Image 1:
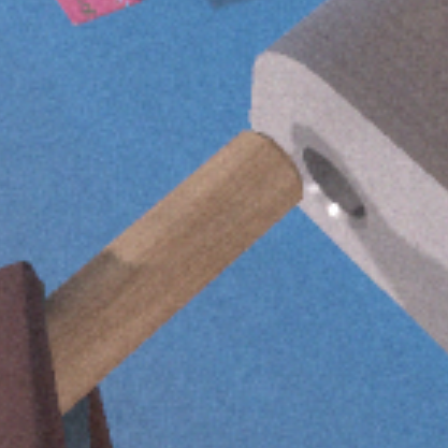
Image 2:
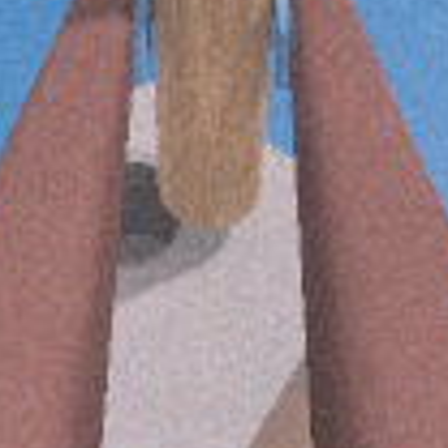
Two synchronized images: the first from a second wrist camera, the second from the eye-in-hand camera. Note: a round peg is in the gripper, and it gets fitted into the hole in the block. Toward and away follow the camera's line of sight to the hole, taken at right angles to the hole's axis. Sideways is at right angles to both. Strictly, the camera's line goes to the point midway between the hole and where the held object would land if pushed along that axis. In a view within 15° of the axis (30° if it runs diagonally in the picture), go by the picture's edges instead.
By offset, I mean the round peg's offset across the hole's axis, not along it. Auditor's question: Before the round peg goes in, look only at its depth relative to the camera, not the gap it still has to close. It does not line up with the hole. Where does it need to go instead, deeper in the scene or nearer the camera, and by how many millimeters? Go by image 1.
Deeper in the scene, 5 mm

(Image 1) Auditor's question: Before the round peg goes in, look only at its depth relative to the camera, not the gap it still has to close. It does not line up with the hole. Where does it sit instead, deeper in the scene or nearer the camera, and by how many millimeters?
Nearer the camera, 5 mm

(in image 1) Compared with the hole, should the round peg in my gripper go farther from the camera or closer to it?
It should go farther from the camera.

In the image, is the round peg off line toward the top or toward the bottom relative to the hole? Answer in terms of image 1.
Toward the top
